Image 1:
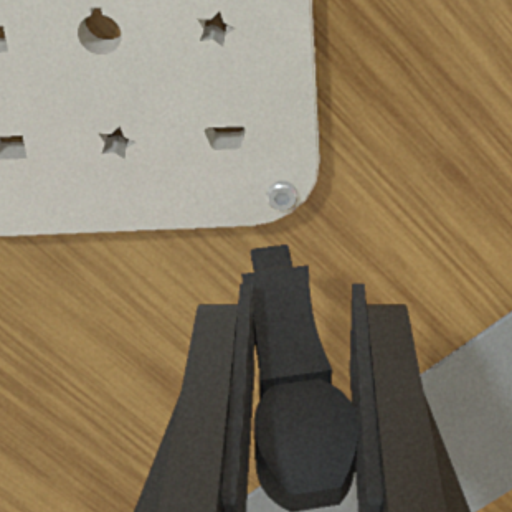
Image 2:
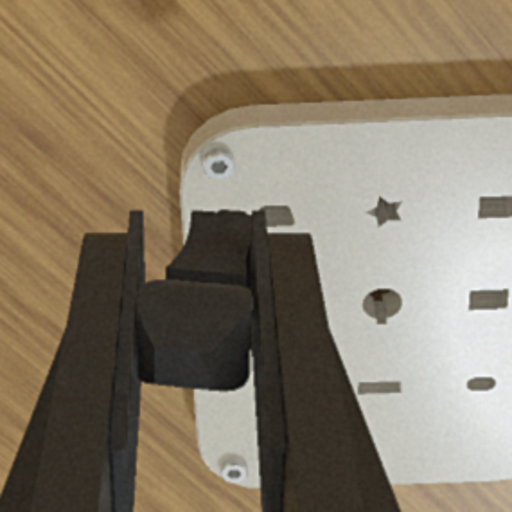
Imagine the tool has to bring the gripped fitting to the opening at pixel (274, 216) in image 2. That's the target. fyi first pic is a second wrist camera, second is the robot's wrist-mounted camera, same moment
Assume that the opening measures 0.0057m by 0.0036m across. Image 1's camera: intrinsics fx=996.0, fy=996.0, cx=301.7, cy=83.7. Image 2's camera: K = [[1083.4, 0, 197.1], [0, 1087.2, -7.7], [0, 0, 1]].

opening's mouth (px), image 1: (225, 138)
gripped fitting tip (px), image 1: (269, 253)
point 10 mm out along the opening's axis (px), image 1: (220, 176)
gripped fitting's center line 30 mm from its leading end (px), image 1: (309, 467)
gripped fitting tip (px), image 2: (232, 220)
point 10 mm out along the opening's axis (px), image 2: (279, 264)
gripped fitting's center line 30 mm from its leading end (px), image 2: (188, 348)
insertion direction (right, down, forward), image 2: [0.00, -0.44, 0.90]
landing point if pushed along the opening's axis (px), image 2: (229, 157)
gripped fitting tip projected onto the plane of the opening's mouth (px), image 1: (272, 197)
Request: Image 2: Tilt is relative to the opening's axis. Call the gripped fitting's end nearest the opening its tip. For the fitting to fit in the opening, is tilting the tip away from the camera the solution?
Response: No
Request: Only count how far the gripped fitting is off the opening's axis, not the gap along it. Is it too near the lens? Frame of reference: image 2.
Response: Yes
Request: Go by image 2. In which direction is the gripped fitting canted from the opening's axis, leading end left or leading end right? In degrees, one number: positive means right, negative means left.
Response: 9
